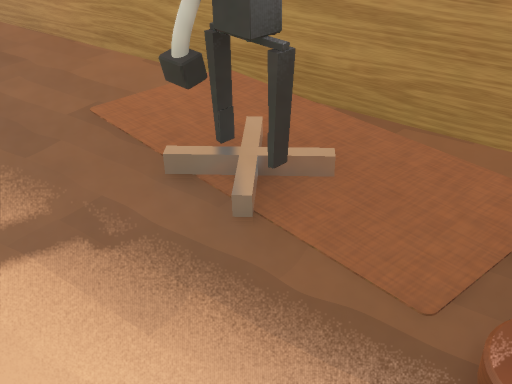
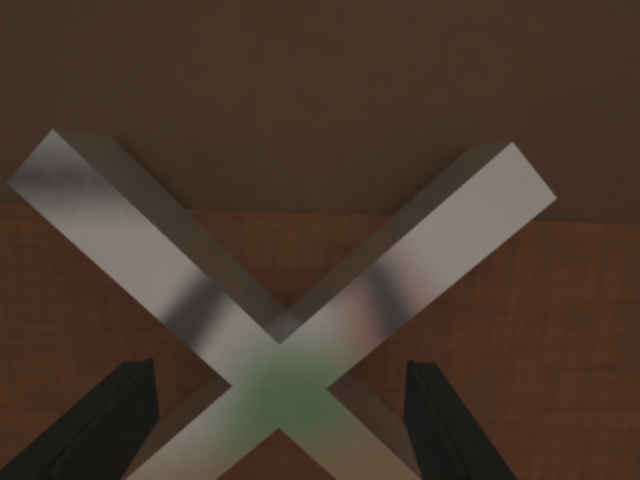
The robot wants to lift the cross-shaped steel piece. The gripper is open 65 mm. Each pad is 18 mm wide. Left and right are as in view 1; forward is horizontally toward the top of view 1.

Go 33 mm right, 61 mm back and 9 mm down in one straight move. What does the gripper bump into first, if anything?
The cross-shaped steel piece
